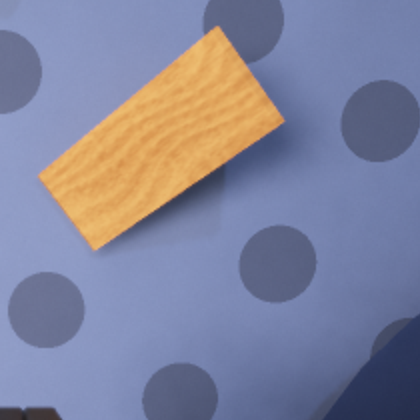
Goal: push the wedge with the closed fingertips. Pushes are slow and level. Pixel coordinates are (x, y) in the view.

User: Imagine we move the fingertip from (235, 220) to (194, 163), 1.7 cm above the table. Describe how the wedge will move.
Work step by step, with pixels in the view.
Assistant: In the view, it goes mostly up.
The center of mass is at (162, 139). Projected to the push's height, it's at (170, 133).
The push's line passes through the center of mass.
Pushing up, through the center of mass, slides it with almost no turn.
Answer: It slides along with almost no turn.
